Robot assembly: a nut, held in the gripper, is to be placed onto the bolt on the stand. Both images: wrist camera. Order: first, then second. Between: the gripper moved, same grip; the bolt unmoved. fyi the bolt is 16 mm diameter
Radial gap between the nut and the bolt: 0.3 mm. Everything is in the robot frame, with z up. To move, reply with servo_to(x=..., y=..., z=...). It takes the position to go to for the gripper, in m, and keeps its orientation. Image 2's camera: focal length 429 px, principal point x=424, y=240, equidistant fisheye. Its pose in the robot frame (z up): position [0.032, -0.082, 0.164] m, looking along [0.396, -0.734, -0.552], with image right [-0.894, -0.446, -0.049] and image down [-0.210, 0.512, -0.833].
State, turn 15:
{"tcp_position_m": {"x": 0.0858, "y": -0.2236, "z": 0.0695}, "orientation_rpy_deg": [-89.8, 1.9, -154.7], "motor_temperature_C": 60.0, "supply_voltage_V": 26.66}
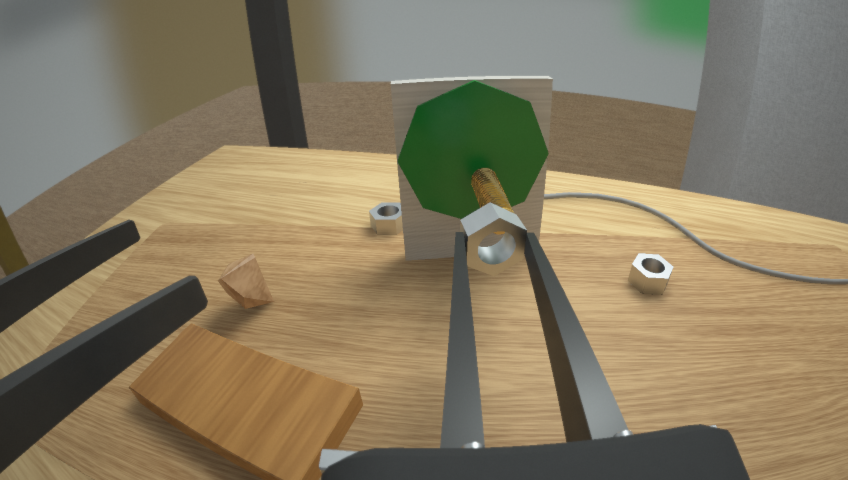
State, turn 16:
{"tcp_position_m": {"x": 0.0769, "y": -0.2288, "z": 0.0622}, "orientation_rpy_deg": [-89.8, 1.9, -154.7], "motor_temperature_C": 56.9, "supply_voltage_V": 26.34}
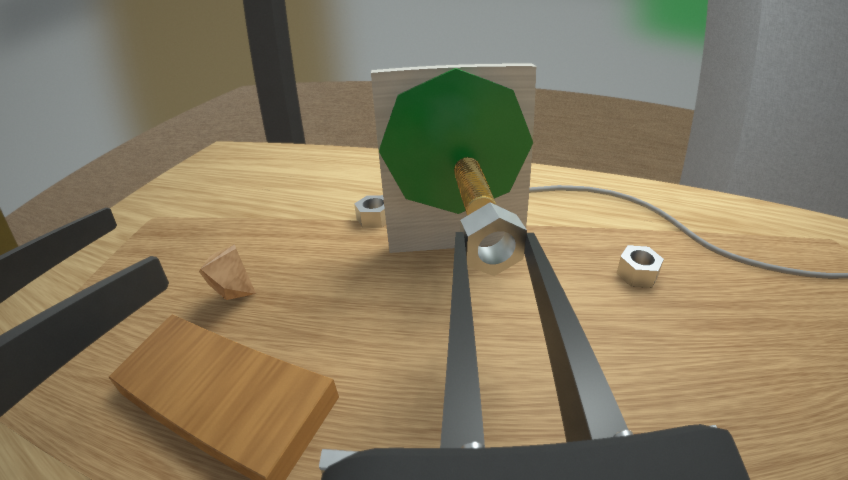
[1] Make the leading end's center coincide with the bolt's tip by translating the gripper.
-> servo_to(x=0.0872, y=-0.2500, z=0.0592)
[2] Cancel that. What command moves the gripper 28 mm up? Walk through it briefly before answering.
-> Now at {"x": 0.0769, "y": -0.2288, "z": 0.0622}
Move by {"x": 0.0000, "y": 0.0000, "z": 0.0280}
x: 0.0769 + 0.0000 = 0.0769
y: -0.2288 + 0.0000 = -0.2288
z: 0.0622 + 0.0280 = 0.0902
Answer: servo_to(x=0.0769, y=-0.2288, z=0.0902)
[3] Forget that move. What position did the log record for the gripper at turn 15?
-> {"x": 0.0858, "y": -0.2236, "z": 0.0695}
